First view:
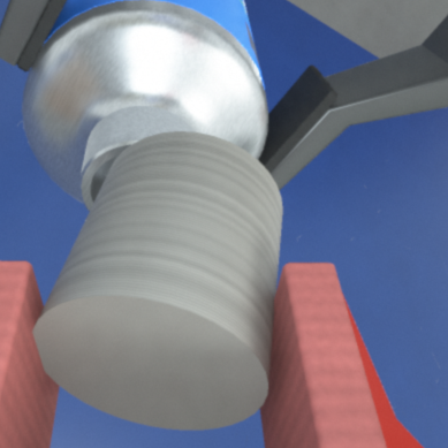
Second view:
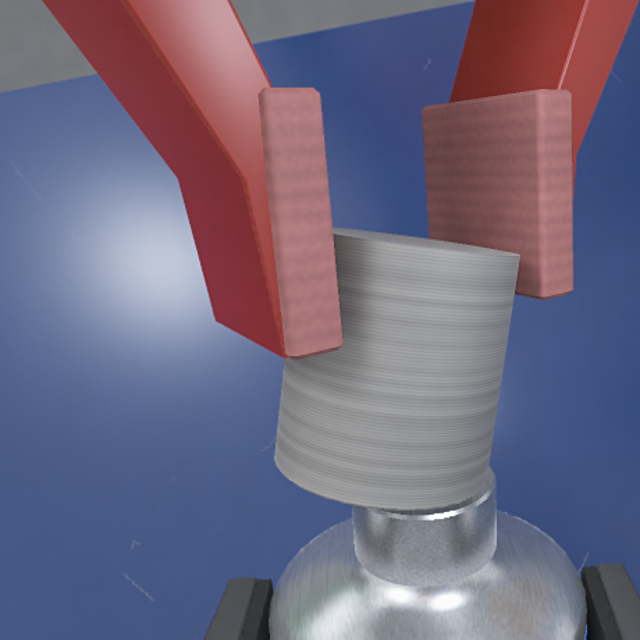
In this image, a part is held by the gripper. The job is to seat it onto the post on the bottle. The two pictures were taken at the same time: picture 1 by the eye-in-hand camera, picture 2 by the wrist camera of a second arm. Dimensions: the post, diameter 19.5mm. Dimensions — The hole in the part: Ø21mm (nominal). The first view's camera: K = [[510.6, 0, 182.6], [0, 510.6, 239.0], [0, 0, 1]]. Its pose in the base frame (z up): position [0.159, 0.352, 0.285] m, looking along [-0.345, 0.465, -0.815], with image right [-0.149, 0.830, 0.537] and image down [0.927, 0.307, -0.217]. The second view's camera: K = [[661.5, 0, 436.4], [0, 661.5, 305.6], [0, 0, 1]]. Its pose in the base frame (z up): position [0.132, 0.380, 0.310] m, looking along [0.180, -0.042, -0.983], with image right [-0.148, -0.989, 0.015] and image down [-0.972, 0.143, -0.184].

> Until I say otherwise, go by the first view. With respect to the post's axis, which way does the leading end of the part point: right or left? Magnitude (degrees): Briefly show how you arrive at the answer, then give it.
Leading end at (192, 206)
20 mm back along its center line: (162, 317)
If it were straight, that would be at (196, 321)
The difference has a component of 33.7 px left
At about 8.47 px/mm, that's 33.7 / 8.47 = 4.0 mm
Its rear end leans asin(4.0 / 20) = 12° that way, so its leading end points right
Answer: Right, 12°
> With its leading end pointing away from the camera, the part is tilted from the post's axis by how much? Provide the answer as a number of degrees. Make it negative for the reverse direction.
0
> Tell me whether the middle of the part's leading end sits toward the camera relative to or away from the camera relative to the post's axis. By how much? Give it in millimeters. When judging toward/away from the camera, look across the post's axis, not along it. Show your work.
The first view: leading end at (192, 206), post at (141, 193)
The second view: leading end at (381, 463), post at (423, 477)
Let g be the gap along the axis, d the offset away from the first view's camera, and s the offset to the right in the first view
s ≈ 7.6 mm
In the first view it looks 1.3 mm out along the axis: 0.65 g + 0.75 d - 0.05 s = 1.3
In the second view it looks 1.9 mm out along the axis: 0.88 g + 0.4 d - 0.26 s = 1.9
Solving: g = 5.6 mm, d = -2.6 mm
Answer: Toward, 2.6 mm
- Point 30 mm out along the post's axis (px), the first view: (129, 365)
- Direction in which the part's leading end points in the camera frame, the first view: [0.19, -0.70, 0.69]
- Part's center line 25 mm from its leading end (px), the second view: (407, 261)
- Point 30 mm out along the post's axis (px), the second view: (413, 256)
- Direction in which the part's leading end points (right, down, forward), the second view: [-0.13, 0.98, 0.13]
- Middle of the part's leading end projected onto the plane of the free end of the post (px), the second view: (384, 504)
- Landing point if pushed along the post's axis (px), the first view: (191, 182)
